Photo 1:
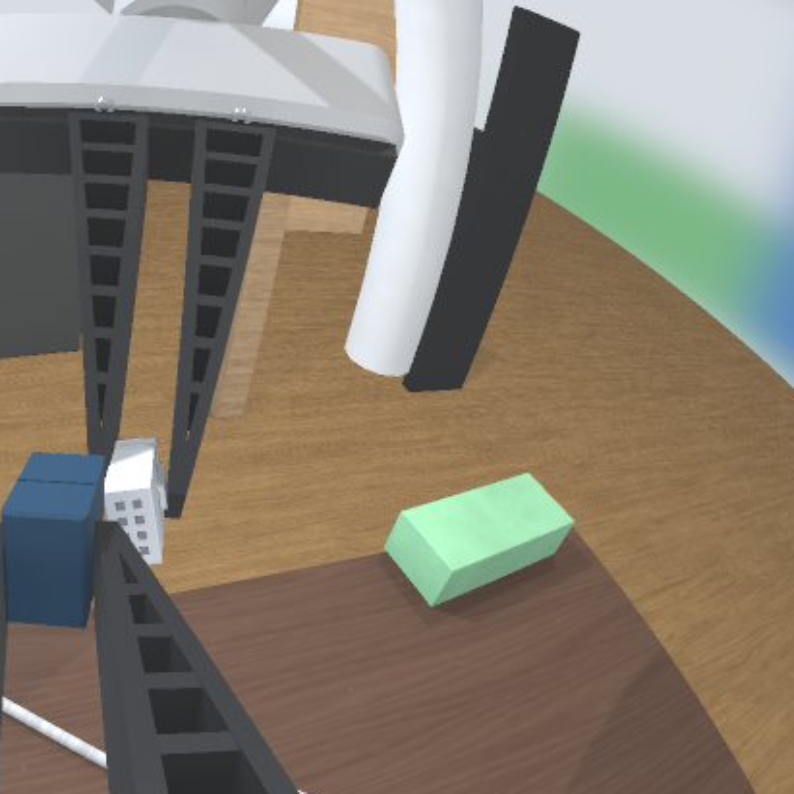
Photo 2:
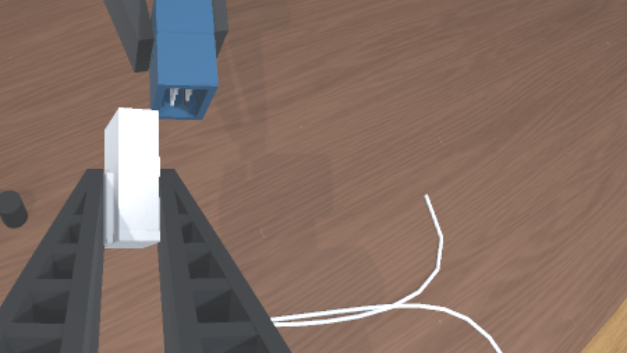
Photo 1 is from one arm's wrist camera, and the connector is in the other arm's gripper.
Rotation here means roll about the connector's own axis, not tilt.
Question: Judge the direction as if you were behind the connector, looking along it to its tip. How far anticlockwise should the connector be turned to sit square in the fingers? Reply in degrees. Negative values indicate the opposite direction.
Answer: 14
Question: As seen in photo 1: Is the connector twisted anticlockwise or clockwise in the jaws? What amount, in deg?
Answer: Anticlockwise, 14 deg
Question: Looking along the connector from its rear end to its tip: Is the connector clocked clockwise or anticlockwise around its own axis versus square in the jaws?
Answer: Clockwise
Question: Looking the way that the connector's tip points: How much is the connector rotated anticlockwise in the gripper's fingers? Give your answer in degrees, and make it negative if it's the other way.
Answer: -14
